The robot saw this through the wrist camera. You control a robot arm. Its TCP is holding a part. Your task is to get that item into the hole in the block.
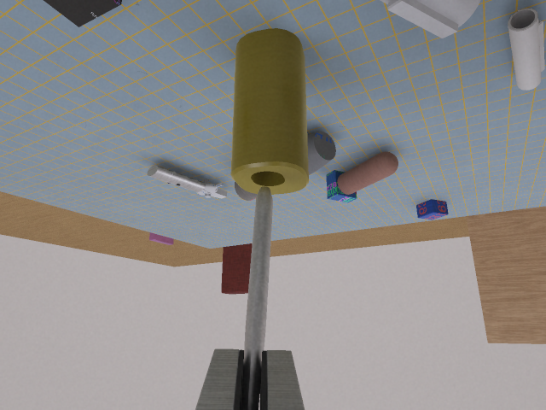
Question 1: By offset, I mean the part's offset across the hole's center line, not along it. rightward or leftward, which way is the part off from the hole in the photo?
leftward
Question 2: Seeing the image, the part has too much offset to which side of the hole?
The left
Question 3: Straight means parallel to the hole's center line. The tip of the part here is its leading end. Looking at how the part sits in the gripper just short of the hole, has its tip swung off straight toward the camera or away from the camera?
Its tip has swung 9.2° away from the camera.
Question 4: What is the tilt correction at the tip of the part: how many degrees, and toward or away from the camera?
9.2° toward the camera
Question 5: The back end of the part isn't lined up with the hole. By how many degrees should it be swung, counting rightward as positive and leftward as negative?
+3.1°
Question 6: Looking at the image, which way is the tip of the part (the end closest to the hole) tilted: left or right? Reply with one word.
right
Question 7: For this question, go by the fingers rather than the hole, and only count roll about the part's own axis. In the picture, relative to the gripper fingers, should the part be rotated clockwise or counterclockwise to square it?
It should be rotated clockwise.
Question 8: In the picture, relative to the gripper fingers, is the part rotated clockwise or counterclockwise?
It's rotated counterclockwise.
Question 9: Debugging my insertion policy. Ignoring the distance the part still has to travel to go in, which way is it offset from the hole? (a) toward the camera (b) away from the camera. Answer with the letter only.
a
